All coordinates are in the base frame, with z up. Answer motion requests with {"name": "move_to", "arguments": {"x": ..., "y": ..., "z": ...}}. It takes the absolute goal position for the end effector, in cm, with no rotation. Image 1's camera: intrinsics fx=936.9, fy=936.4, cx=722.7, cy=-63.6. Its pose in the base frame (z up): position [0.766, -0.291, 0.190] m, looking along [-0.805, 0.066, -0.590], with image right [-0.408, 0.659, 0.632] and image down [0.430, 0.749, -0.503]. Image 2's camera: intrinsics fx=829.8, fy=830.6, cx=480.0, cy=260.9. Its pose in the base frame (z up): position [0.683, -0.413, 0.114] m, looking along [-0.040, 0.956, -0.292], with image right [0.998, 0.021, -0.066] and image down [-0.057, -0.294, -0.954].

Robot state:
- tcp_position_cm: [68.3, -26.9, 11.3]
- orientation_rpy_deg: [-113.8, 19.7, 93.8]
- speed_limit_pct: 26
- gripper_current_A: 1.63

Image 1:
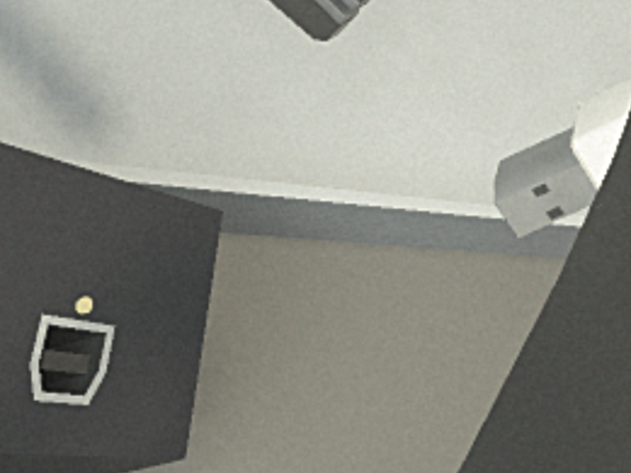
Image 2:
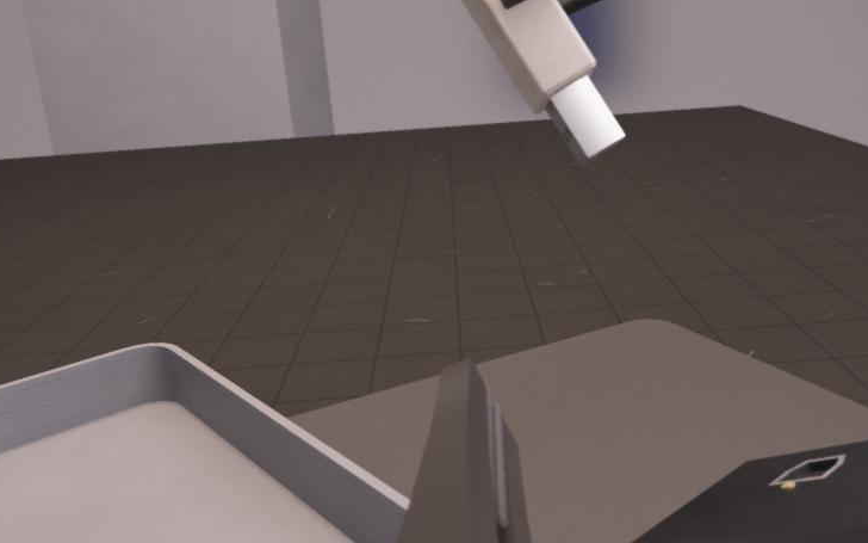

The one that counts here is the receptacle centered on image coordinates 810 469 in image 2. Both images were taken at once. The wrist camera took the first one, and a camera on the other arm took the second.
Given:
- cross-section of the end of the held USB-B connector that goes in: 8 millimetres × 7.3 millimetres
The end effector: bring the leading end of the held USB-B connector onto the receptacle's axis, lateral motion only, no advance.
{"name": "move_to", "arguments": {"x": 69.2, "y": -26.8, "z": 11.6}}

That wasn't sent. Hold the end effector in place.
{"name": "move_to", "arguments": {"x": 68.3, "y": -26.9, "z": 11.3}}

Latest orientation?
[-113.8, 19.7, 93.8]
